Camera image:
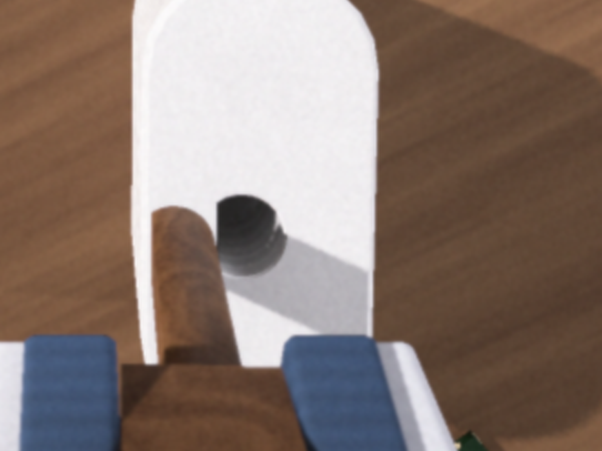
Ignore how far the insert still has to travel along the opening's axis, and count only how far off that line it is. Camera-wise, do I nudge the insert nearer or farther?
farther
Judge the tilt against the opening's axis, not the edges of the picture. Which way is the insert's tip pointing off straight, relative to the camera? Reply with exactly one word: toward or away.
toward
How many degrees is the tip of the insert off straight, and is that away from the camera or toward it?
2°, toward the camera
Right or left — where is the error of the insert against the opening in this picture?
Left
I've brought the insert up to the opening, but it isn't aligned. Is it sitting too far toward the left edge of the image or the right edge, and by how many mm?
The left edge, 8.0 mm
